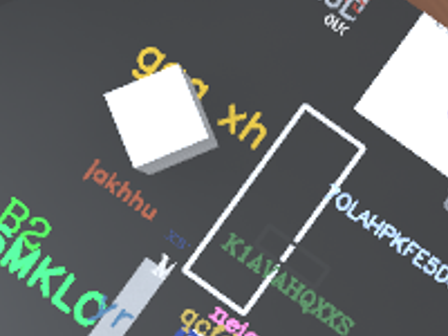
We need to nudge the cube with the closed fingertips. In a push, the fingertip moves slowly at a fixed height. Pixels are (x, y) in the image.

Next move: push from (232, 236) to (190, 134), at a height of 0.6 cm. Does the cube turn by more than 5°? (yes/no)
yes
